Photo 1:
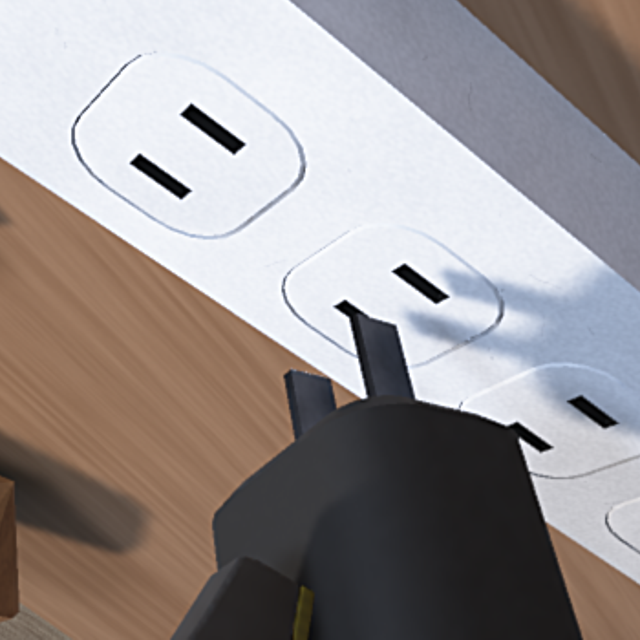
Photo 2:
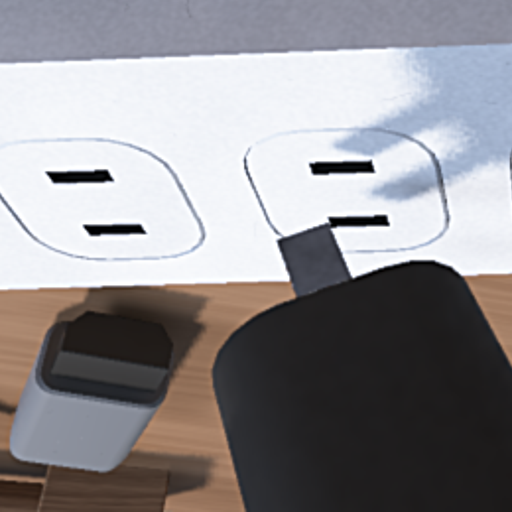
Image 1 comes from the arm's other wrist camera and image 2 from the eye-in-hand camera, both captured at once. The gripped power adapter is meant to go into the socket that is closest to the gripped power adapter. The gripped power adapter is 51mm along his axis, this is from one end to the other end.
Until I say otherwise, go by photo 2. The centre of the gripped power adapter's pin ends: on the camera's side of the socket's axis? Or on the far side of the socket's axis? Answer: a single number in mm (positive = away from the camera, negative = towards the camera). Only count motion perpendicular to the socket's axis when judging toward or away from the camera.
+1.8
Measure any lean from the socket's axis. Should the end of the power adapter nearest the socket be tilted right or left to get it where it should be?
right
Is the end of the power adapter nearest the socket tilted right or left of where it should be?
left
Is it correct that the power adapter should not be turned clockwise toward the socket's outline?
Yes
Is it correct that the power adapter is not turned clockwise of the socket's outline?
No
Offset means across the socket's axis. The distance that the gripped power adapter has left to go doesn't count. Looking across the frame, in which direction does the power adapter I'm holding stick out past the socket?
To the left.
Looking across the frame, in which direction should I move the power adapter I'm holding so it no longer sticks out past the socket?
To the right.
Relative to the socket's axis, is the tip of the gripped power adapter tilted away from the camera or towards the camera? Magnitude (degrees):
away, 20°
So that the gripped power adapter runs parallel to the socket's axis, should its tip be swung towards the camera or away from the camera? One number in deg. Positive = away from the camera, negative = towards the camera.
-20
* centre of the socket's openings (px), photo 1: (390, 301)
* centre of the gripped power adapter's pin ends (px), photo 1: (339, 347)
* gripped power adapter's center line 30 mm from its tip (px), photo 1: (391, 587)
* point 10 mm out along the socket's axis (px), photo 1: (367, 364)
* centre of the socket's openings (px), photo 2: (350, 195)
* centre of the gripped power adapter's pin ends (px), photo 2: (311, 271)
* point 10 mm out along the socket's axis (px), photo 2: (343, 268)
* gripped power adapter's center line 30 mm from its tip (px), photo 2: (391, 474)
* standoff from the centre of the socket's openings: 9.7 mm
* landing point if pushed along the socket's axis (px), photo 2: (319, 200)
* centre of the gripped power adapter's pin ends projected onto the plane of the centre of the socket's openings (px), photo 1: (362, 287)
